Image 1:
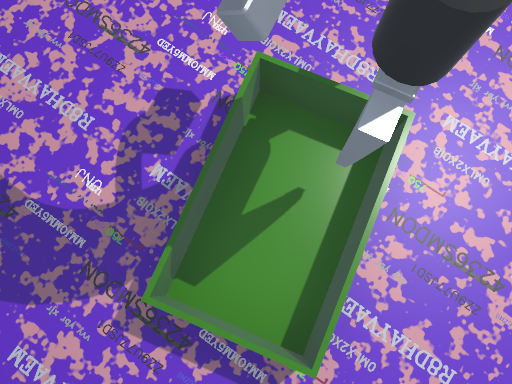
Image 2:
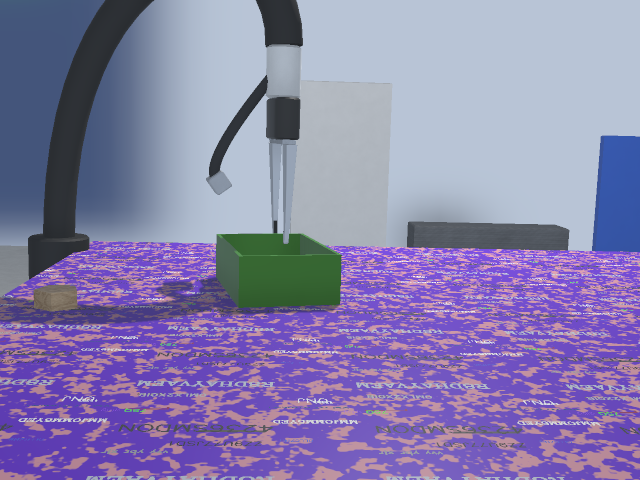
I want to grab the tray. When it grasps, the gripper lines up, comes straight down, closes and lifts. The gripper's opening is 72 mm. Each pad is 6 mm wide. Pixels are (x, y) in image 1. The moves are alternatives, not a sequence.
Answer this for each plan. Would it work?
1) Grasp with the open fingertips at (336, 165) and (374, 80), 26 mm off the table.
Yes.
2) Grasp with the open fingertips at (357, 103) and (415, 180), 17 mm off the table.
No.
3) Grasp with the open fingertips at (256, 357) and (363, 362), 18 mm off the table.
No.
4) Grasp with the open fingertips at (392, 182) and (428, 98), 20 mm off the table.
No.
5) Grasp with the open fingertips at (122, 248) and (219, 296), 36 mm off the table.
Yes.
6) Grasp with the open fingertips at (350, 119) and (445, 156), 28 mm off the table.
Yes.
